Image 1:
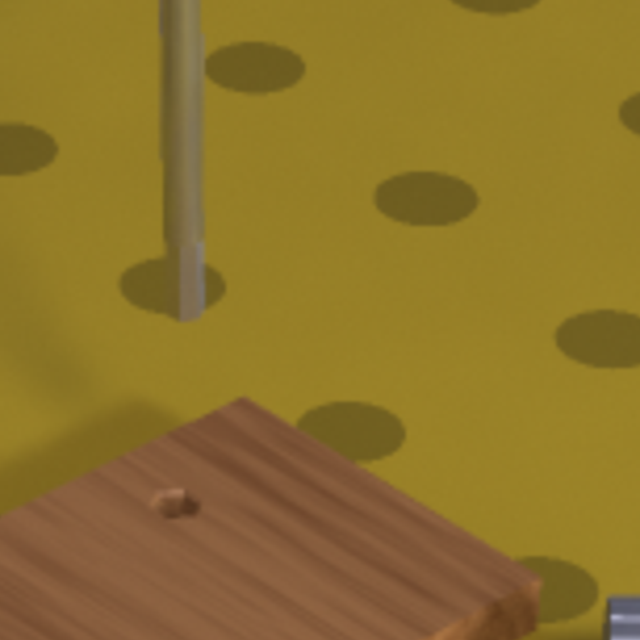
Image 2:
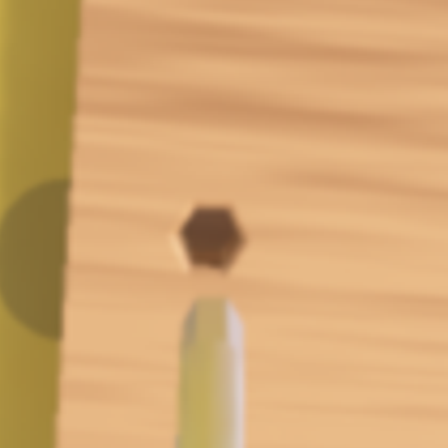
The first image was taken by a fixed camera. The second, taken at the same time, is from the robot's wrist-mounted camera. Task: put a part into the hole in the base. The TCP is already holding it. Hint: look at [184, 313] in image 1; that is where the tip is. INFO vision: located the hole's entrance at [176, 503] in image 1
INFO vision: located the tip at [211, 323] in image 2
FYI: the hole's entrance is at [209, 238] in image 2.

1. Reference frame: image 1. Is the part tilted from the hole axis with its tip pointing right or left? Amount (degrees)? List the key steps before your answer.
Tip at [184, 313]
30 mm back along its center line: [181, 76]
If it were straight, that would be at [193, 74]
The difference has a component of 11.8 px left
At about 9.42 px/mm, that's 11.8 / 9.42 = 1.3 mm
Its tail end leans asin(1.3 / 30) = 2° that way, so its tip points right
So: Right, 2 degrees
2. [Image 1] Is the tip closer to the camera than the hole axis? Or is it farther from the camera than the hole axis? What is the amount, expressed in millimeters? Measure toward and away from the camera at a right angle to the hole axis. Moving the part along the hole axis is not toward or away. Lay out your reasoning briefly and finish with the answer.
Image 1: tip at [184, 313], hole at [176, 503]
Image 2: tip at [211, 323], hole at [209, 238]
Let g be the gap along the axis, d the offset away from image 1's camera, and s the offset to the right in image 1
s ≈ 0.2 mm
In image 1 it looks 20.8 mm out along the axis: 0.83 g + 0.56 d = 20.8
In image 2 it looks 5.6 mm out along the axis: 0.25 g - 0.77 d - 0.59 s = 5.6
Solving: g = 24.7 mm, d = 0.6 mm
So: Farther, 0.6 mm
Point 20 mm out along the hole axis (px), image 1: [181, 353]
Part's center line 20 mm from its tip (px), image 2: [209, 422]
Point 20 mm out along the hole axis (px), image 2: [212, 311]
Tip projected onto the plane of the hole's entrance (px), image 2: [206, 232]
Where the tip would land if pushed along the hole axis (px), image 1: [178, 501]
